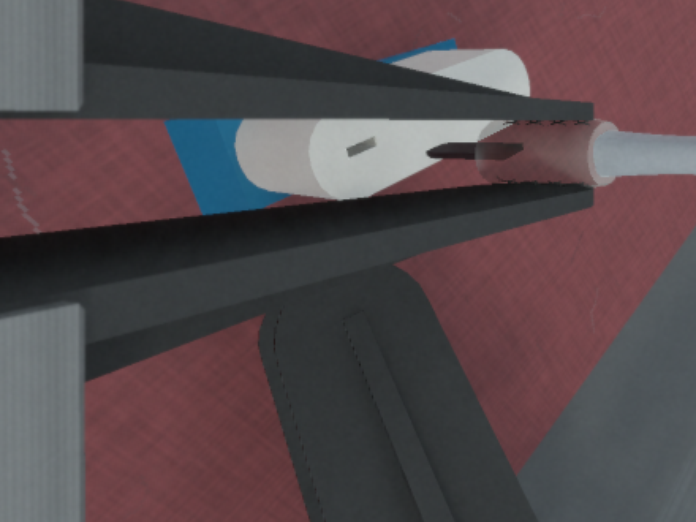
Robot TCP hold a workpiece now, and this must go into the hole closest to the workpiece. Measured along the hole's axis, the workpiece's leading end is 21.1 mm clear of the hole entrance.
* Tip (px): (433, 149)
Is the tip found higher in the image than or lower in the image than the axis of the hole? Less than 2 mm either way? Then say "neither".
neither
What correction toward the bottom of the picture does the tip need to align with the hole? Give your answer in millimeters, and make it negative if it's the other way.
0.4
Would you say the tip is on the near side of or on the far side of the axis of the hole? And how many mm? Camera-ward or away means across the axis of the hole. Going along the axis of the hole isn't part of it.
Near side, 1.3 mm
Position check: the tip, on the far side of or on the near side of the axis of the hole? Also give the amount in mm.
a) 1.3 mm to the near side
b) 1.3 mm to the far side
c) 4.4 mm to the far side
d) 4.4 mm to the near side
a
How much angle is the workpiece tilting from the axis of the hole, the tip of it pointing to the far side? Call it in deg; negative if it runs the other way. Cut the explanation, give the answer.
-6
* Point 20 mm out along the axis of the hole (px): (434, 152)
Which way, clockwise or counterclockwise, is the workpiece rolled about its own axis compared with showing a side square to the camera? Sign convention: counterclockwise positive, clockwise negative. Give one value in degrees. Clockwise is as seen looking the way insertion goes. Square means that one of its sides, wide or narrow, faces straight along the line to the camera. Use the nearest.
21
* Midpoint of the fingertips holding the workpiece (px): (561, 151)
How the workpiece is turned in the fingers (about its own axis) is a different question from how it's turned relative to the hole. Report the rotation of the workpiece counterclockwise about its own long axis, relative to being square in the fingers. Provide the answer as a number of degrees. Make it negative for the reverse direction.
18
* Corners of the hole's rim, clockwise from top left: (347, 148), (374, 136), (377, 146), (350, 157)
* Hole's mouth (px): (362, 147)
